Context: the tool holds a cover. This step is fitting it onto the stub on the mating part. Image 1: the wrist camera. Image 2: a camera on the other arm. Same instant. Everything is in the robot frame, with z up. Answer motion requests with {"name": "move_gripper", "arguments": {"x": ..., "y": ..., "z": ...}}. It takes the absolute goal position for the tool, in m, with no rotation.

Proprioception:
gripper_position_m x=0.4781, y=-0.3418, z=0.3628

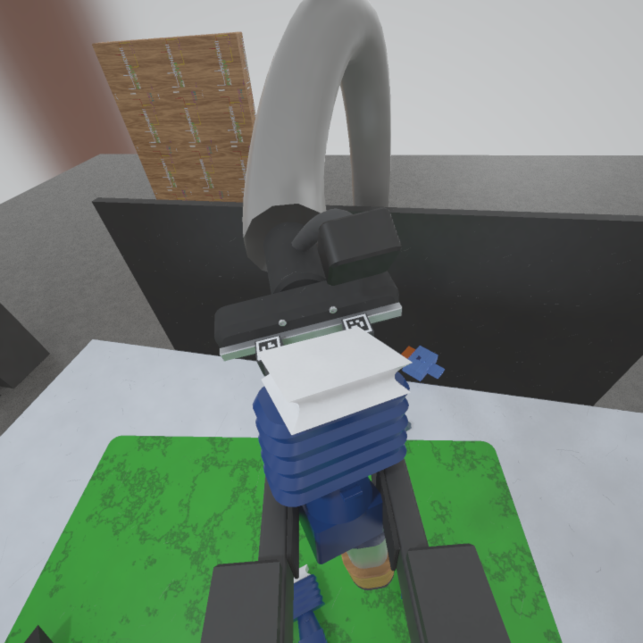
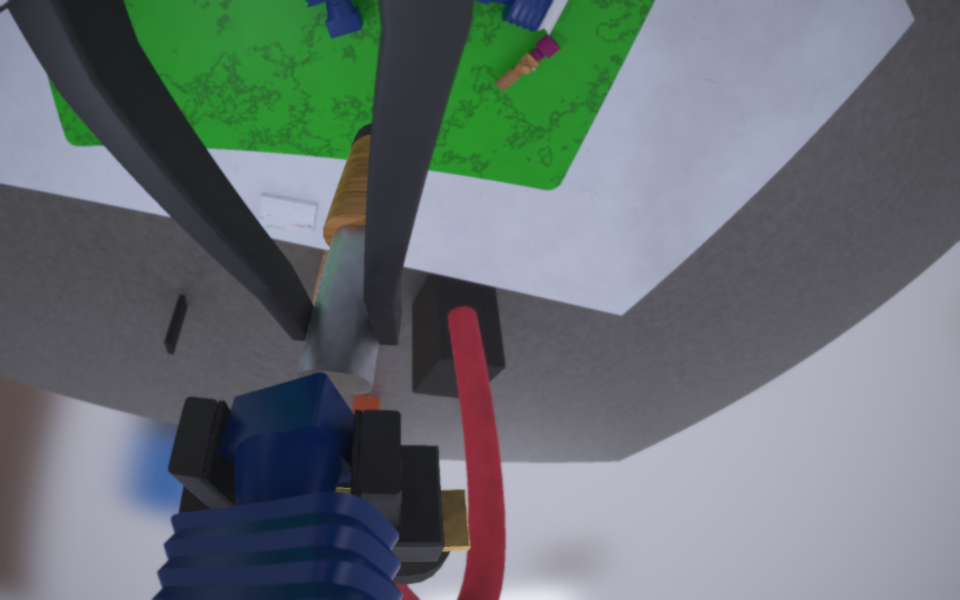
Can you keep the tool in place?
{"name": "move_gripper", "arguments": {"x": 0.4781, "y": -0.3418, "z": 0.3628}}
